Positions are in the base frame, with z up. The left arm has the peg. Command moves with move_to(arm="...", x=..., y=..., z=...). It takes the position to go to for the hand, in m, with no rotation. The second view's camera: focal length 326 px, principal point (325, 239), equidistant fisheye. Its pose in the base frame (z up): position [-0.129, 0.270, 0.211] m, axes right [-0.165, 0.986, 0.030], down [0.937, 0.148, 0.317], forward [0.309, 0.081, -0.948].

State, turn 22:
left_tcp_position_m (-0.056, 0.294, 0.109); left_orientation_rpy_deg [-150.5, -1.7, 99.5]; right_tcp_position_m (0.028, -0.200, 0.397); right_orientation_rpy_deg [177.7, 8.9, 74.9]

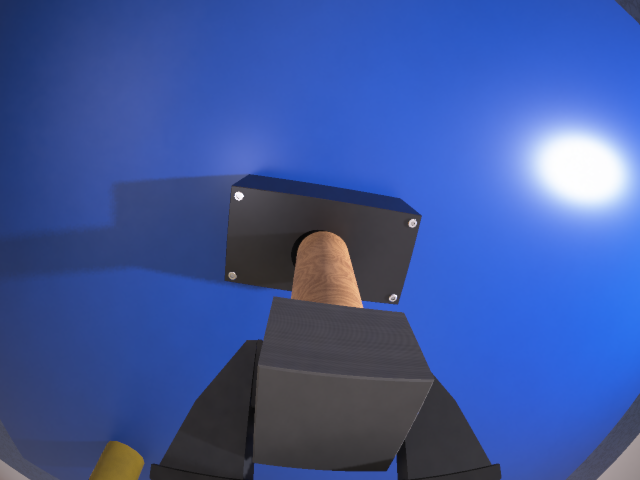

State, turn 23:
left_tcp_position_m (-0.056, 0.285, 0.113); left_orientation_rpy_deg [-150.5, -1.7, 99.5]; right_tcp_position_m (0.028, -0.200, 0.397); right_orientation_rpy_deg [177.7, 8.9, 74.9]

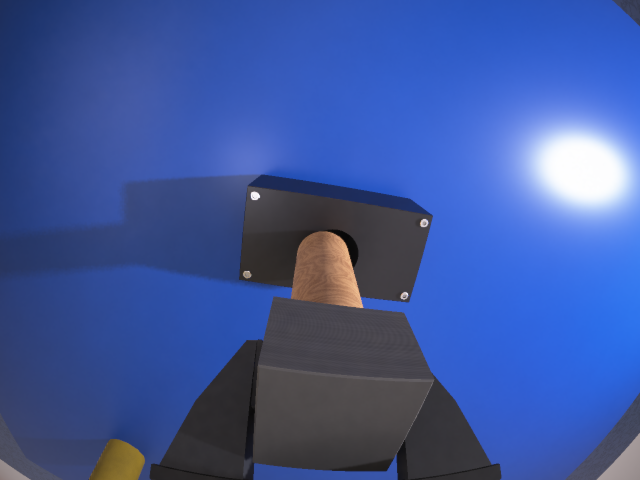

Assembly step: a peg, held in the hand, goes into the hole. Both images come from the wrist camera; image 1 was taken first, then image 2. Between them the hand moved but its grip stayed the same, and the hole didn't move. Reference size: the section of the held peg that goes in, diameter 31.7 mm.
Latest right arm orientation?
[177.7, 8.9, 74.9]
